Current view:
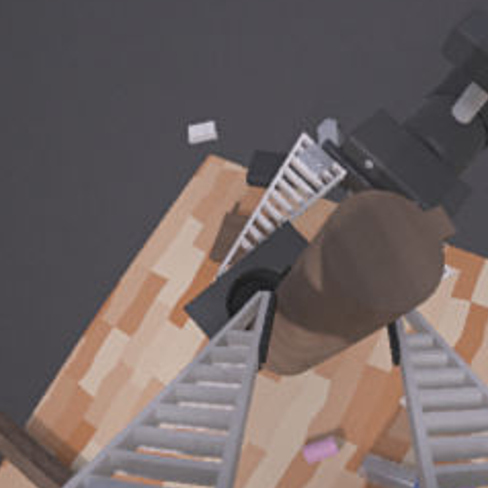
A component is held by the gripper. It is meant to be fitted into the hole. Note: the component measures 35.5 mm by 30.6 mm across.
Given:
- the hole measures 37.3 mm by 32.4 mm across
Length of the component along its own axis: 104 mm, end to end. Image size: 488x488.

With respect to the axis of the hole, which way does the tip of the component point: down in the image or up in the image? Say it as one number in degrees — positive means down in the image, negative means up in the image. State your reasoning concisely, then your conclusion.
Tip at (286, 339)
50 mm back along its center line: (321, 308)
If it were straight, that would be at (291, 329)
The difference has a component of 21.5 px up in the image
At about 3.1 px/mm, that's 21.5 / 3.1 = 6.9 mm
Its rear end leans asin(6.9 / 50) = 8° that way, so its tip points down in the image
=> 8
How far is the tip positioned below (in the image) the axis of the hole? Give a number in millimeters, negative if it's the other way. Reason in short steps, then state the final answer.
Tip at (286, 339), hole at (264, 303)
Gap along the axis ≈ 19.0 mm
Pushed straight in, it lands at (284, 342)
Its miss has a component of 38.3 px down in the image
Scale that way ≈ 2.22 px/mm
Offset = 38.3 / 2.22 = 17.3 mm
=> 17.3
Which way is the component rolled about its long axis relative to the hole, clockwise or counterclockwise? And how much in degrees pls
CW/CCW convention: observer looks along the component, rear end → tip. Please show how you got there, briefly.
Across its tip, its midline runs from (269, 307) to (303, 372)
Matched to the hole, that would run from (261, 312) to (311, 366)
So it's rolled about 16° clockwise
=> 16° clockwise
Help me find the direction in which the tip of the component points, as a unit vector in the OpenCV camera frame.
[-0.29, 0.52, 0.81]
